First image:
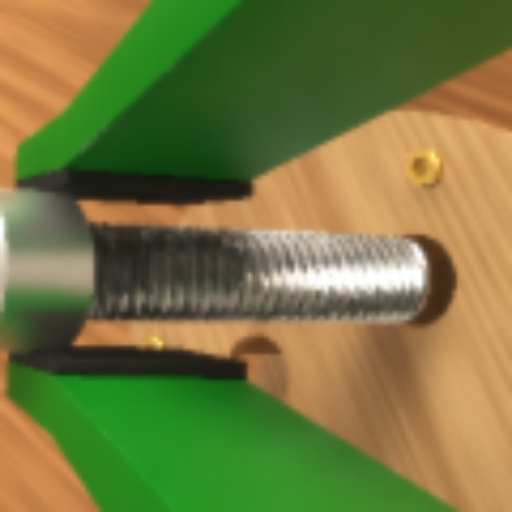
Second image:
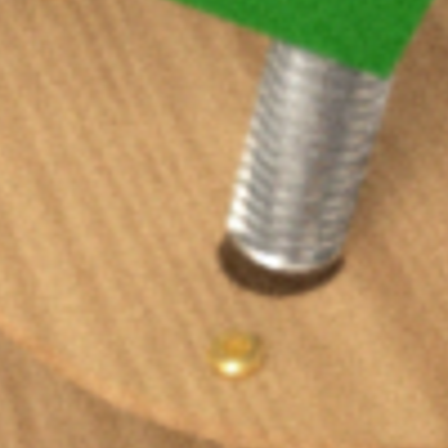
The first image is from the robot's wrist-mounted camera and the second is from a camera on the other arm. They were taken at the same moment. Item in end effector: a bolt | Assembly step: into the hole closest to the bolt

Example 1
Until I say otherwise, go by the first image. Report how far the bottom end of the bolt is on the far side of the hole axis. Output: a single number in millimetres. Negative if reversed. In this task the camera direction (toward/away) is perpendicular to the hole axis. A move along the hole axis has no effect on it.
0.4
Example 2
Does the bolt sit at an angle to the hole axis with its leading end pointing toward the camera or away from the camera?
toward
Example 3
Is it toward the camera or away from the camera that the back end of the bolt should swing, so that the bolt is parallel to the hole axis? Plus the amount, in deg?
13.1 deg toward
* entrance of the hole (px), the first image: (414, 280)
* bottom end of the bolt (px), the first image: (400, 279)
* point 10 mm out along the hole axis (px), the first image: (370, 277)
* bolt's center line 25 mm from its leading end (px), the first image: (249, 276)
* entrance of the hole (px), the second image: (282, 252)
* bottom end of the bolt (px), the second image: (285, 231)
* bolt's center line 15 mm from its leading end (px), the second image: (316, 115)
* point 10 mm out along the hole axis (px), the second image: (278, 174)
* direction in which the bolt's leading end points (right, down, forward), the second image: [-0.21, 0.71, 0.67]
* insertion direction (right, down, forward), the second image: [0.02, 0.74, 0.67]
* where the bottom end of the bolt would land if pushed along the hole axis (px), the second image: (285, 252)
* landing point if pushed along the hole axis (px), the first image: (412, 280)
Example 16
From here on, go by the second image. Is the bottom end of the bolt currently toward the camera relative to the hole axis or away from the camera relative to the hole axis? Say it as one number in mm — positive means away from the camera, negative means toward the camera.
0.0
